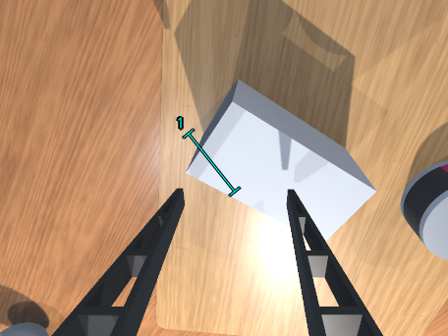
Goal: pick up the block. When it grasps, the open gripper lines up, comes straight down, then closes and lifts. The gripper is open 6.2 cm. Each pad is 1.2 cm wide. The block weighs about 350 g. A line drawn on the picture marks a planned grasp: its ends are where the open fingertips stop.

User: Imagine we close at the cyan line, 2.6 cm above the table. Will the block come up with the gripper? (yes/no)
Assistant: no
